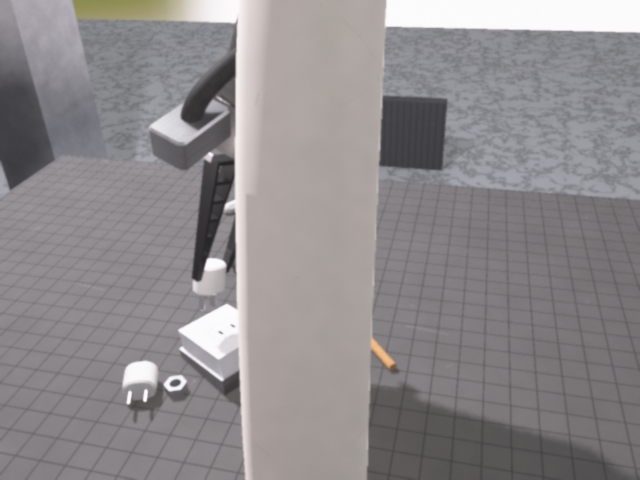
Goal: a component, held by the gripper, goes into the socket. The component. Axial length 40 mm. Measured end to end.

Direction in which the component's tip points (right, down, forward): [-0.12, 0.96, 0.26]
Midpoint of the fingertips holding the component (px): (210, 275)
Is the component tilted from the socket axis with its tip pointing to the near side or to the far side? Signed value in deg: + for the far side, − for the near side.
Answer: -7
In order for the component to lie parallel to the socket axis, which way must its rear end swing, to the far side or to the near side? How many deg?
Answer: Near side, 7°
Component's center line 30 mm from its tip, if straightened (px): (200, 277)
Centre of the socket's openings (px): (226, 329)
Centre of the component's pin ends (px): (207, 308)
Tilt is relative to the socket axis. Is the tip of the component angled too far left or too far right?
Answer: Too far left
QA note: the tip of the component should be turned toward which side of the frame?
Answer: Right
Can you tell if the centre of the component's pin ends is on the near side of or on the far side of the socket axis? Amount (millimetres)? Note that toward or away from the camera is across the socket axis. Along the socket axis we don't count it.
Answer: Near side, 4.3 mm
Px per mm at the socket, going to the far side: 0.6
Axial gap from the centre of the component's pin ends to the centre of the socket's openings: 27.7 mm
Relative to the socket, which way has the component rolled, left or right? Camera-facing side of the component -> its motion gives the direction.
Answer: Right
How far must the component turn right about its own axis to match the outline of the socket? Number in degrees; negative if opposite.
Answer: -13
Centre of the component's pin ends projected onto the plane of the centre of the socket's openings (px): (213, 335)
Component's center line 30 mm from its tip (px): (209, 274)
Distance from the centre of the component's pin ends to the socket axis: 12.9 mm
